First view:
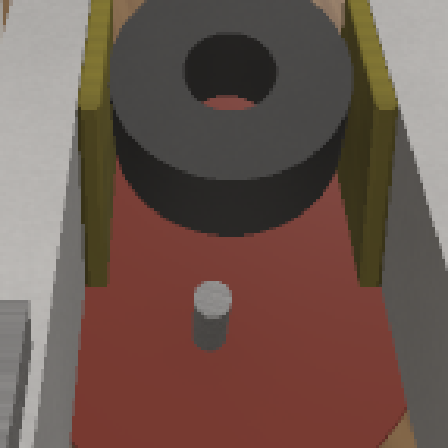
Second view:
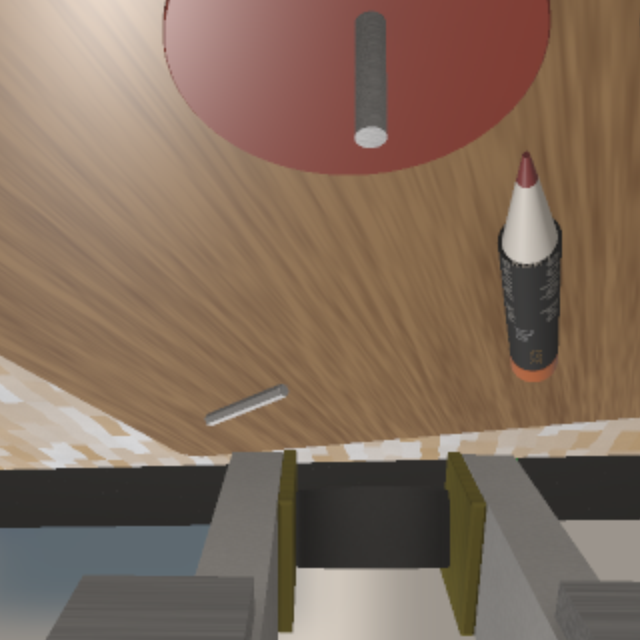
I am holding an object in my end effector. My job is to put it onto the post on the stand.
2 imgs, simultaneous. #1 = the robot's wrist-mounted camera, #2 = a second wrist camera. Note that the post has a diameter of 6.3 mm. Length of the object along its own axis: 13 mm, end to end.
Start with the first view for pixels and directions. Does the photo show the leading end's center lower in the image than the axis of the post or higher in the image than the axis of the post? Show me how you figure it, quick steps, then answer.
Leading end at (227, 132), post at (212, 298)
Gap along the axis ≈ 70.6 mm
Pushed straight on, it lands at (212, 286)
Its miss has a component of 11.9 px up in the image
Scale that way ≈ 5.94 px/mm
Offset = 11.9 / 5.94 = 2.0 mm
Final answer: Higher
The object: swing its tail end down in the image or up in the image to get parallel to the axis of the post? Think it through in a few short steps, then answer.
Leading end at (227, 132)
10 mm back along its center line: (229, 87)
If it were straight, that would be at (230, 100)
The difference has a component of 13.4 px up in the image
At about 8.21 px/mm, that's 13.4 / 8.21 = 1.6 mm
Its tail end leans asin(1.6 / 10) = 9° that way, so its leading end points down in the image
Final answer: Down
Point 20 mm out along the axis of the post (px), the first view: (216, 266)
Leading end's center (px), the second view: (371, 491)
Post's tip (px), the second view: (370, 137)
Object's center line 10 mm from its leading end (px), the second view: (372, 547)
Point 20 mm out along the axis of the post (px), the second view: (371, 229)
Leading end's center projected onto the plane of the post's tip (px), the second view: (370, 144)
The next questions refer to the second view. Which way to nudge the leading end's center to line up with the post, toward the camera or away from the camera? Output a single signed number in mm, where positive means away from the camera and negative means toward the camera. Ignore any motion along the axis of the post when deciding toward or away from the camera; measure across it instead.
-2.0
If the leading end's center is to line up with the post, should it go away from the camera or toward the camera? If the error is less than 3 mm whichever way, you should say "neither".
neither
